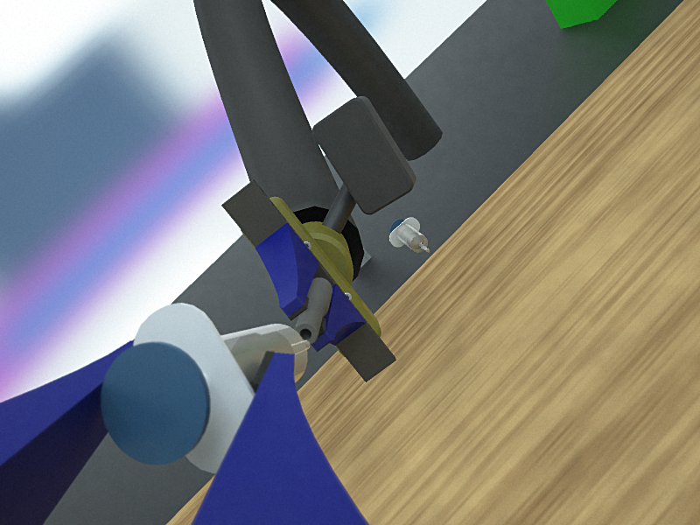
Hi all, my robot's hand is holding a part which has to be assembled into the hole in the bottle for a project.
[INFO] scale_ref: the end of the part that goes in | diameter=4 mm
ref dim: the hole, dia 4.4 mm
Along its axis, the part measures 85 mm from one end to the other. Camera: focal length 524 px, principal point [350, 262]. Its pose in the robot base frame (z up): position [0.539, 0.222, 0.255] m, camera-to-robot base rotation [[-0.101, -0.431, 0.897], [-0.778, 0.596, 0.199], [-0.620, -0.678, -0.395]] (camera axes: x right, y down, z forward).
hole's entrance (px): [305, 334]
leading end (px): [305, 344]
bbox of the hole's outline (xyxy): [299, 328, 311, 340]
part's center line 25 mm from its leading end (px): [277, 355]
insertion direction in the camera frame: [0.04, -0.25, 0.97]
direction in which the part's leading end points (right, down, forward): [0.26, 0.02, 0.97]
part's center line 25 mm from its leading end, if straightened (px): [295, 378]
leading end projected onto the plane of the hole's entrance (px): [308, 335]
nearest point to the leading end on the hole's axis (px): [302, 344]
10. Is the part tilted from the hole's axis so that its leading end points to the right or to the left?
right
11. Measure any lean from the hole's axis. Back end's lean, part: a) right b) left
b
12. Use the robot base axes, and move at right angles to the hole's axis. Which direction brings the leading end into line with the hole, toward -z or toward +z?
+z
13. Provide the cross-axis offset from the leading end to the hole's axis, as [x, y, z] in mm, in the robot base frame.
[0.2, 0.7, 0.9]
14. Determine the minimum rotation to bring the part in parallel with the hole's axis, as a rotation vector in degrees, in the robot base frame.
[1, -20, 1]
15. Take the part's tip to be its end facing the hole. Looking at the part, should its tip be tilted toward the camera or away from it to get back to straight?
toward
